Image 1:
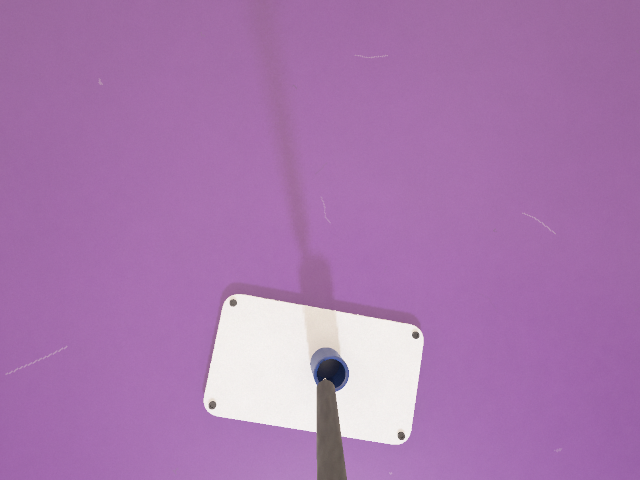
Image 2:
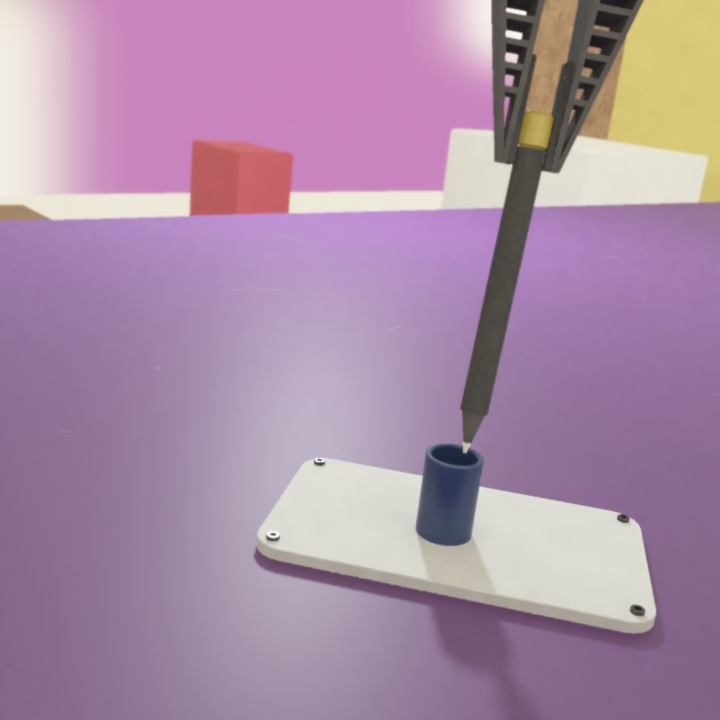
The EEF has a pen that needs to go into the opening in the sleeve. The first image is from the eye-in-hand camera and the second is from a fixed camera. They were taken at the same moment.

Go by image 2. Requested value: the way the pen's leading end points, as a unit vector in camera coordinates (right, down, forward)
[-0.18, 0.96, 0.21]
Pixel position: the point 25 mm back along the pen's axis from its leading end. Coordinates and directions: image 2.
(482, 373)
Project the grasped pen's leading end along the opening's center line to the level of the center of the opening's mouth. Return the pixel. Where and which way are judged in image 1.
(324, 378)
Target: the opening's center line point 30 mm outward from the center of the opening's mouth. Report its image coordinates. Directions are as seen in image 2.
(469, 361)
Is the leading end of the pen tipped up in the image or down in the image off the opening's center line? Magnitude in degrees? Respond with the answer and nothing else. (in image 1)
7 degrees up
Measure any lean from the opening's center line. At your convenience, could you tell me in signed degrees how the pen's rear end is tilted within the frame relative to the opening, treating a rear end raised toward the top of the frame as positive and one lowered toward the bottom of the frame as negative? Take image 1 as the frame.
-7°
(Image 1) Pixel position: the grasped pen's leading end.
(325, 379)
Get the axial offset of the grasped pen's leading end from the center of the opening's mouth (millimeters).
0.2
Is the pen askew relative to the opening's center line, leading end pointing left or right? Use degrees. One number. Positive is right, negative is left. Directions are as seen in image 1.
+4
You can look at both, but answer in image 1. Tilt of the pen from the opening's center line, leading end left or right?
right
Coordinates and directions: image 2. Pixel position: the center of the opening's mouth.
(454, 454)
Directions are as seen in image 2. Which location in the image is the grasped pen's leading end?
(464, 452)
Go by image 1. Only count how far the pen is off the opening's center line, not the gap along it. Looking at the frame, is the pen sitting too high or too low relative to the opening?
Too low
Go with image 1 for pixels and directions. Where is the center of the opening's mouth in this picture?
(331, 374)
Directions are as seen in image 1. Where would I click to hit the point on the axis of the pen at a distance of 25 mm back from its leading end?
(326, 400)
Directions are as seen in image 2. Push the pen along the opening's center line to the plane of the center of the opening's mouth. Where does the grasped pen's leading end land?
(464, 452)
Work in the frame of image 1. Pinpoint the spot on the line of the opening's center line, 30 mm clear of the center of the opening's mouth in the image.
(339, 390)
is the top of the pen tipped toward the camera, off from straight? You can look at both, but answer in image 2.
no
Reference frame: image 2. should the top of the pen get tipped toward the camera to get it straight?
yes
